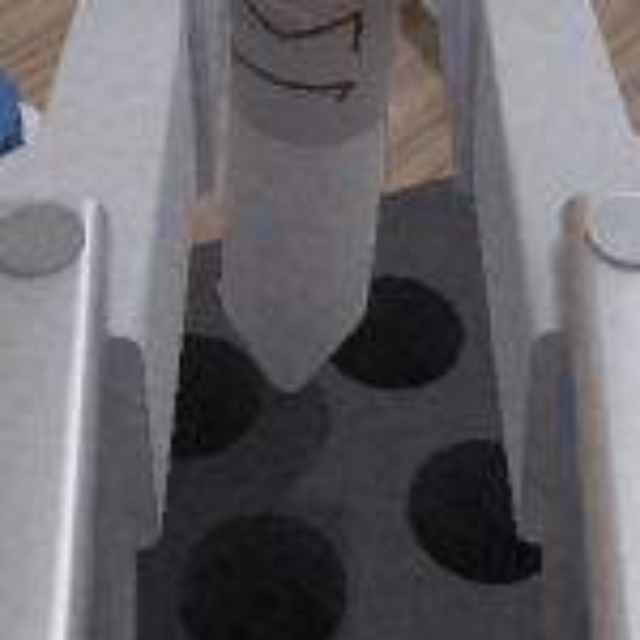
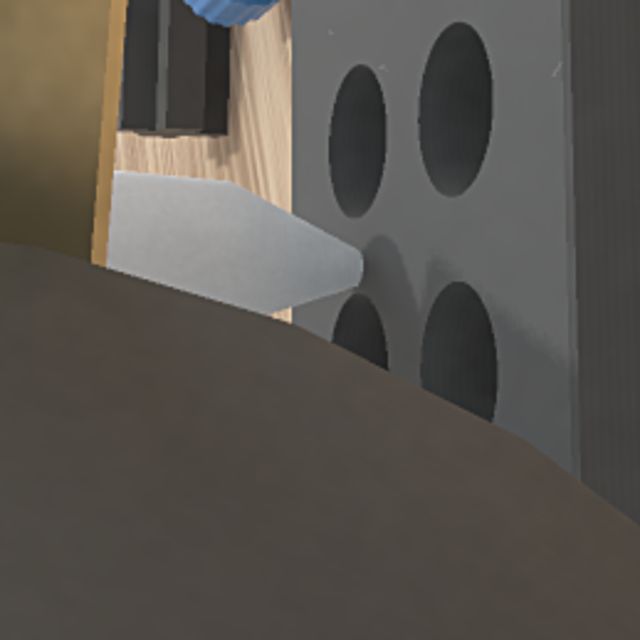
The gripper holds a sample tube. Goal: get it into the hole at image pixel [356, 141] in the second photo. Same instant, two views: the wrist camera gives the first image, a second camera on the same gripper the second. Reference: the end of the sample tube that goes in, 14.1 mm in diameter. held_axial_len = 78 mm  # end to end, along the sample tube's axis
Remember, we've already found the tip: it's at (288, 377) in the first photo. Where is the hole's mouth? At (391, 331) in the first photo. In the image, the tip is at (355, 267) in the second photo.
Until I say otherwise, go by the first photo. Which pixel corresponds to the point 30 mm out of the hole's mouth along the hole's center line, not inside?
(406, 112)

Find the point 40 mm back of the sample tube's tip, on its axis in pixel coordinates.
(310, 75)

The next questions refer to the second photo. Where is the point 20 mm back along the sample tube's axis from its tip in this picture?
(147, 248)

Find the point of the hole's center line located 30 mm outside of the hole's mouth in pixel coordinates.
(49, 121)

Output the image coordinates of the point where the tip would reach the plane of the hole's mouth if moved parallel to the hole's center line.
(367, 268)

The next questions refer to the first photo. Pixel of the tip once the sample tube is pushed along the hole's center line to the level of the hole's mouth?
(288, 384)

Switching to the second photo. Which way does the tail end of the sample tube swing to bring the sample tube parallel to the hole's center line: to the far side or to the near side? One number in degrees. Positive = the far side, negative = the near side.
+2

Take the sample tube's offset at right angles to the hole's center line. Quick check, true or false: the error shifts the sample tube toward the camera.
True

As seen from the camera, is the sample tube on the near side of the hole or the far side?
near

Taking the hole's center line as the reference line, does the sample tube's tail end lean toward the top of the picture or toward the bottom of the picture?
up

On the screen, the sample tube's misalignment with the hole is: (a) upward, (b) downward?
(b) downward

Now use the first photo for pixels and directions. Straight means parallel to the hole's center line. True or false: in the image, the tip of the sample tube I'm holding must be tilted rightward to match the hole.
True

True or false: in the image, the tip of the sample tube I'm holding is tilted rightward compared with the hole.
False
